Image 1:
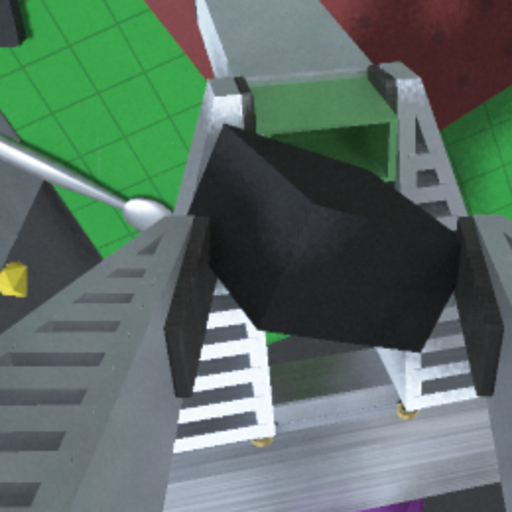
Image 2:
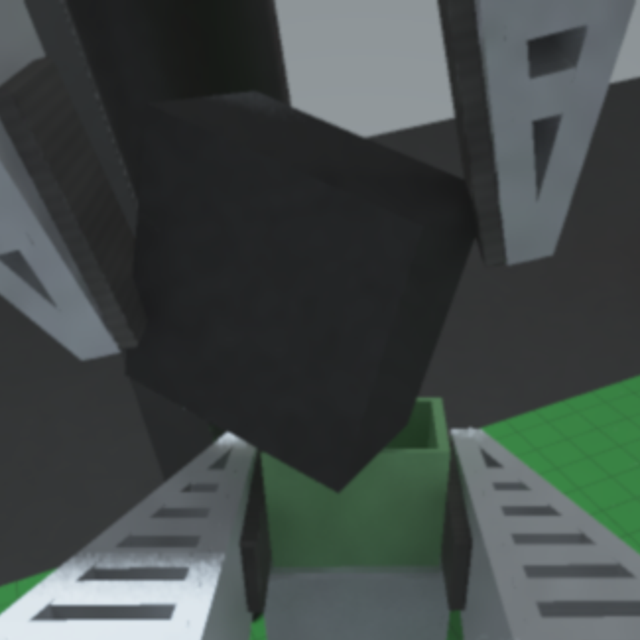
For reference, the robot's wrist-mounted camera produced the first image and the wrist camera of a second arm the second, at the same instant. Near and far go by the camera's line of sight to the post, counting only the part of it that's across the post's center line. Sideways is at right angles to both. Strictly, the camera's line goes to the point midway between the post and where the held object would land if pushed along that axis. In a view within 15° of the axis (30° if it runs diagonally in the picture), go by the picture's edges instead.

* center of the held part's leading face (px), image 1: (279,197)
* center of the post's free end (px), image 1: (331,157)
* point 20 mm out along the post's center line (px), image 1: (360,210)
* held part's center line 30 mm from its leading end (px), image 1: (366,280)
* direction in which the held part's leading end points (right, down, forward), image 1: [-0.48, -0.46, 0.75]
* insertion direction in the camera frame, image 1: [-0.24, -0.53, 0.81]
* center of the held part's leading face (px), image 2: (270,403)
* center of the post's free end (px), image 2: (355,423)
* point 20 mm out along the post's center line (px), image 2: (354,289)
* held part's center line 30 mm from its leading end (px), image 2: (323,169)
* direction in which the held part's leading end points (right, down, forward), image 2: [-0.25, 0.76, 0.59]
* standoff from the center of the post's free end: 6.0 mm
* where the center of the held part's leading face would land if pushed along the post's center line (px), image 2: (274,440)
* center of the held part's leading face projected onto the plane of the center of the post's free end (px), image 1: (273,181)
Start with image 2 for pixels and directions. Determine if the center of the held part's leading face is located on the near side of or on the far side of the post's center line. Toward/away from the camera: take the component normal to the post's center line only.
near side
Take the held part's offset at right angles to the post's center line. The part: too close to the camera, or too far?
Too close
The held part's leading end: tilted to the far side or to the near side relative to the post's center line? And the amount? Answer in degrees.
near side, 1°
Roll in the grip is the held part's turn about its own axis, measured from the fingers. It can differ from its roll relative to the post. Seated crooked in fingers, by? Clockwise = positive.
+28°
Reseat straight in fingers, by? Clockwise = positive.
-28°
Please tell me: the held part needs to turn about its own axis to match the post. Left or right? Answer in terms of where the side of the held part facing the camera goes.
right
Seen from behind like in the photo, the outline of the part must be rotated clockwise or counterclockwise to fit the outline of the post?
counterclockwise
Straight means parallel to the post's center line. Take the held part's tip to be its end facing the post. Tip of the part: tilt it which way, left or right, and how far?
15° to the right
